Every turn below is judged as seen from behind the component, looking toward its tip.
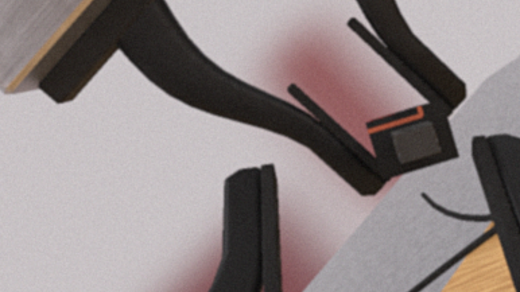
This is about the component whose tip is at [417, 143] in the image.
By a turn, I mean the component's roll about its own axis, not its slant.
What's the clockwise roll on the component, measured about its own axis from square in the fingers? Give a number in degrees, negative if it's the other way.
-30
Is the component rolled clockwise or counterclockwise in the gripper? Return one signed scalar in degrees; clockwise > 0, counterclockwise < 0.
-30
